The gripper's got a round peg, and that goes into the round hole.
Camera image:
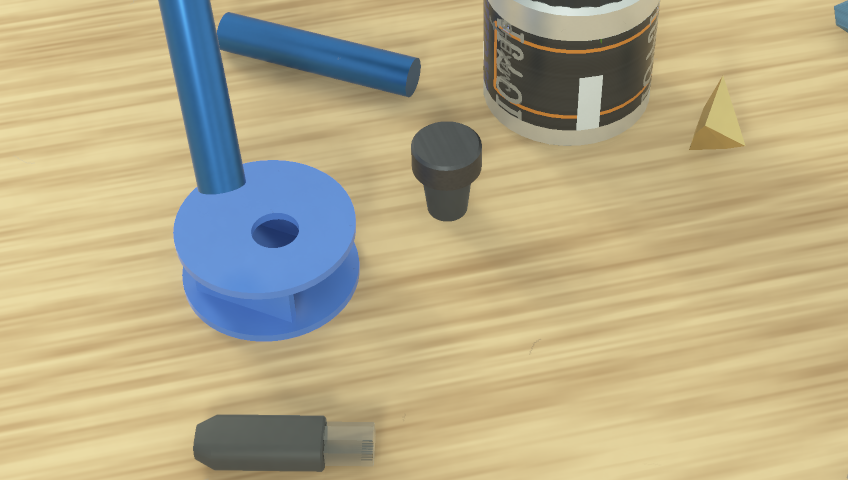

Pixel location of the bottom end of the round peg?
(222, 185)
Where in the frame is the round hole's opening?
(275, 230)
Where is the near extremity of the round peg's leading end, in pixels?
(222, 193)
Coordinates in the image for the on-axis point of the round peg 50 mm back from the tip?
(190, 29)
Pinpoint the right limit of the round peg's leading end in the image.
(246, 181)
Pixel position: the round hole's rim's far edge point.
(272, 213)
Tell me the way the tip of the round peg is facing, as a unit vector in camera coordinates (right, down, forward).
[0.14, 0.92, 0.36]
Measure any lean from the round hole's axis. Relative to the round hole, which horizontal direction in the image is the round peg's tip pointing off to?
Right
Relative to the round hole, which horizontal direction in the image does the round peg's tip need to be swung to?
Left
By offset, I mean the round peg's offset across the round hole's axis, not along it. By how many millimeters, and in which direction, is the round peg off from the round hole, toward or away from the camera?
2.4 mm toward the camera
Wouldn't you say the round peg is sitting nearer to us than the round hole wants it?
Yes
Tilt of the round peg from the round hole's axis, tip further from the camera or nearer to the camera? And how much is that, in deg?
Nearer, 26°
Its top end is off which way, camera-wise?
Away from the camera.
